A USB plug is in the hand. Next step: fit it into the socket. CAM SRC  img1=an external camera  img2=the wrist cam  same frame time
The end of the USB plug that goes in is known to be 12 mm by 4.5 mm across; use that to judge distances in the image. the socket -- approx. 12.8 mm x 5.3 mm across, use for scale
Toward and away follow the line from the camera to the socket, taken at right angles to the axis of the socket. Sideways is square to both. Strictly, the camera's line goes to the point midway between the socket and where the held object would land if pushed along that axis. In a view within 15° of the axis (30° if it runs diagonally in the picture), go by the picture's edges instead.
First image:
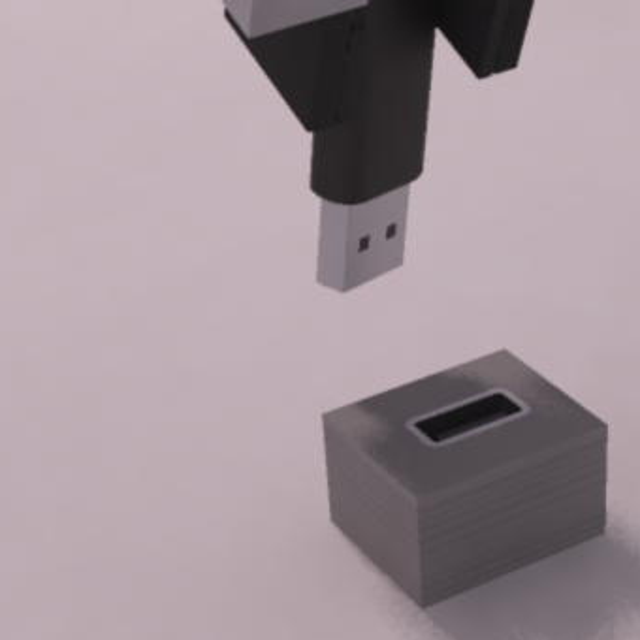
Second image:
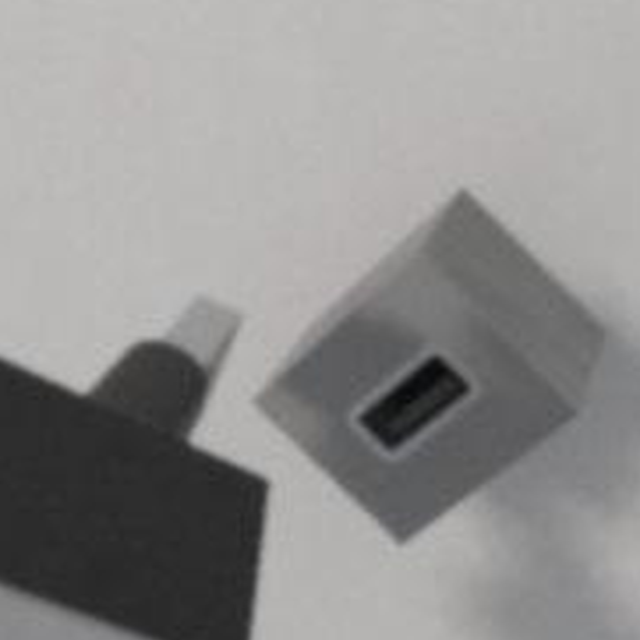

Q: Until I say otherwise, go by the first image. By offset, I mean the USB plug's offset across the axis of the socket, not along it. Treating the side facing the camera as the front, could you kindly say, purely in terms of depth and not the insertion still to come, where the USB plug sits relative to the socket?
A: Behind it

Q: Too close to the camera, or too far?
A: Too far.

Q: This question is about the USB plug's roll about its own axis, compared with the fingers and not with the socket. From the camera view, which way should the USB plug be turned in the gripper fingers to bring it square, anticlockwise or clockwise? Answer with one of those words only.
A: clockwise

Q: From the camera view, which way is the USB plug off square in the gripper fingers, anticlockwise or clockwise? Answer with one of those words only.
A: anticlockwise

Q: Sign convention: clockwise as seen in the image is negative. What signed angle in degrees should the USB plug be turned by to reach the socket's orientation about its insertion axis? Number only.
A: -21.2

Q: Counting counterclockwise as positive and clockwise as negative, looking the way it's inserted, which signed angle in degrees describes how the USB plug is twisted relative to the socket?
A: 21.2°

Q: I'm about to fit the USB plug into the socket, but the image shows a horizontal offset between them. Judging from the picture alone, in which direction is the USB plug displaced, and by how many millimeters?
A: Left, 12 mm.

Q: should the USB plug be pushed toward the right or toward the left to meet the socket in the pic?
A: toward the right

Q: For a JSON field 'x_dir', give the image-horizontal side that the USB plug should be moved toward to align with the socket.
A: right

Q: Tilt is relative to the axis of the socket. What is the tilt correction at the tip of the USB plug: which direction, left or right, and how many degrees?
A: Right, 7.2°

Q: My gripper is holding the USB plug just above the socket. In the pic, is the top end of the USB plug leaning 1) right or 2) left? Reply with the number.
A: 1

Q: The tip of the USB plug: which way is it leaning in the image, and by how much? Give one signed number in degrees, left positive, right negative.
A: 7.2°

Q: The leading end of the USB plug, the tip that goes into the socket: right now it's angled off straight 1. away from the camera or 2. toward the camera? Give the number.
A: 2

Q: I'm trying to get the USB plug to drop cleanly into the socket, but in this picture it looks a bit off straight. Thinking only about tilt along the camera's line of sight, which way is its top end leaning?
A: Away from the camera

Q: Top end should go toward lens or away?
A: toward
